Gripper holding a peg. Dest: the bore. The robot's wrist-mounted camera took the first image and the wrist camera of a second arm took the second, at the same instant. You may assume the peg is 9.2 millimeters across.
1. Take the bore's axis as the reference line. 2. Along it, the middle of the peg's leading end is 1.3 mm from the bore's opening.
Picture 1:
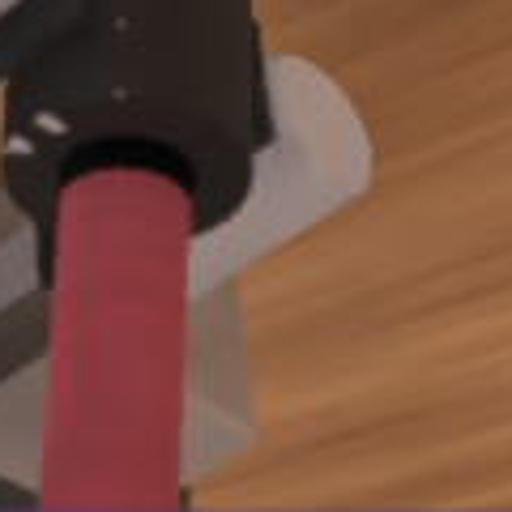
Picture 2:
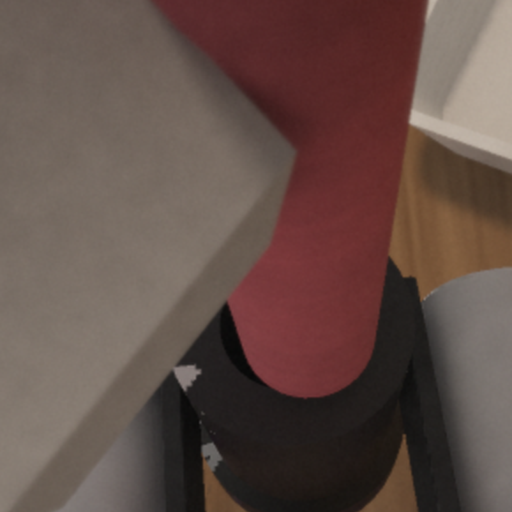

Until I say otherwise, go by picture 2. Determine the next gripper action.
Shift the peg 1.3 mm left and 1.3 mm away from the camera. Then slide it straight in.
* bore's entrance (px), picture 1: (127, 176)
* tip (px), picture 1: (125, 207)
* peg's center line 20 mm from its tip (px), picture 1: (111, 458)
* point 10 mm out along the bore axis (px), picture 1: (124, 297)
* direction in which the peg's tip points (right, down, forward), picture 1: [0.03, -0.88, 0.47]
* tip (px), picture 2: (307, 333)
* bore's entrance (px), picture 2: (288, 323)
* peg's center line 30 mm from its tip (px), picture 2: (289, 102)
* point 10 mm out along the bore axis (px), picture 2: (281, 269)
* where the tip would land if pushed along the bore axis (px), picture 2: (308, 339)
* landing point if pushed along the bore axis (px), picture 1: (126, 192)

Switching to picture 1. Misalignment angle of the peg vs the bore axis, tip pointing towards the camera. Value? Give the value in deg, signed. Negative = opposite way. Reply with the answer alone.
0.8
